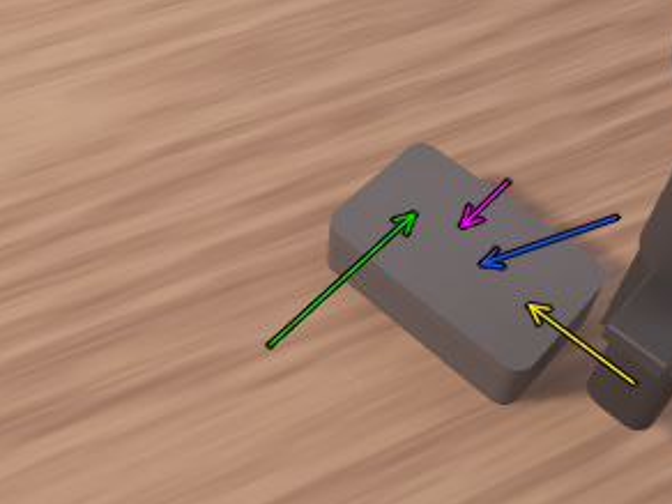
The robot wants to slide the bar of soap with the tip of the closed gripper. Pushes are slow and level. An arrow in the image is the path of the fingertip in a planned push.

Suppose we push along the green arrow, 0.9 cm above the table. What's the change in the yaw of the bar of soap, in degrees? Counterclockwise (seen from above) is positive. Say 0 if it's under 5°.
-45
